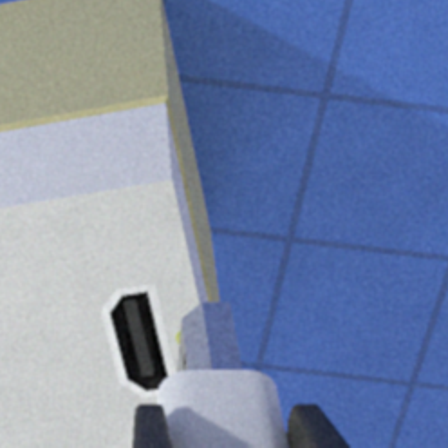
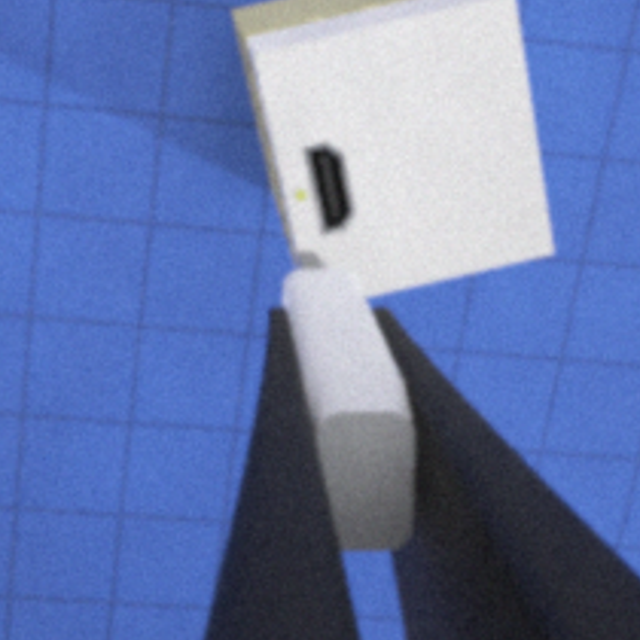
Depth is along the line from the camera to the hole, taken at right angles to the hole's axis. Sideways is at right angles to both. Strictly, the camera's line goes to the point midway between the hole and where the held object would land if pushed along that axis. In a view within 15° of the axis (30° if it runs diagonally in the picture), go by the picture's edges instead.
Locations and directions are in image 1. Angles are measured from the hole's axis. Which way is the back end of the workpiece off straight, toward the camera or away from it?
Away from the camera, by 5°.
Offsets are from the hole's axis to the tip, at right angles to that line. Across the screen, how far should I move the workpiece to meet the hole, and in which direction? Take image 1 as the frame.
6.5 mm to the left
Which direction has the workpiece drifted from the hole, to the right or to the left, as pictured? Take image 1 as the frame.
It has drifted to the right.
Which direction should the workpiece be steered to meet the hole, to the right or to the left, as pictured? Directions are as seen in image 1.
It should be steered to the left.
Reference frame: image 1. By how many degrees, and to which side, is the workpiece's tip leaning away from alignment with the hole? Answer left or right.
2 degrees, left
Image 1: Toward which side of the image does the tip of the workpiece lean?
Left
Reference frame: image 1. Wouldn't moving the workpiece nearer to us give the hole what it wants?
No
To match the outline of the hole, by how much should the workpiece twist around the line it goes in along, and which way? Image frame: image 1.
Anticlockwise, 13°.
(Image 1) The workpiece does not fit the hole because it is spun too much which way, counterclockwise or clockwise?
clockwise
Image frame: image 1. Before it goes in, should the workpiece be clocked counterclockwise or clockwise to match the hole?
counterclockwise
